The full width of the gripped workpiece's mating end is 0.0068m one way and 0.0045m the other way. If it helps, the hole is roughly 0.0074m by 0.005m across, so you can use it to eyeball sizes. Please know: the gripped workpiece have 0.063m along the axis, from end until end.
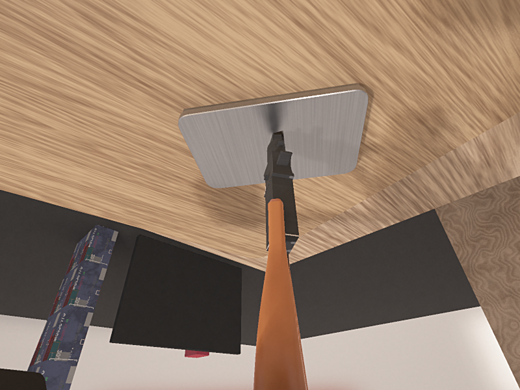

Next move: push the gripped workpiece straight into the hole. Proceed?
No. Swing the gripped workpiece's rear end 6.7° away from the camera, pivoting on its tip. Twist it 21.7° counterclockwise, as seen from its rear end. Shift the gripped workpiece 1.8 mm right and 1.8 mm away from the camera. Then guide it straight in.
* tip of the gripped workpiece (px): [275, 139]
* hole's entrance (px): [278, 136]
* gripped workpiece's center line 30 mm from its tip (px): [278, 179]
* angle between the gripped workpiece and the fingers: 6.6°
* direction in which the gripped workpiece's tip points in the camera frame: [0.00, -0.73, 0.68]
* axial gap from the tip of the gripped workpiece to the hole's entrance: 3.3 mm
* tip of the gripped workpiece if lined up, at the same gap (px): [279, 141]
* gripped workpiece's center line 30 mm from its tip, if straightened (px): [279, 185]
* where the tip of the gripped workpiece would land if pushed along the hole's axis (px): [274, 134]
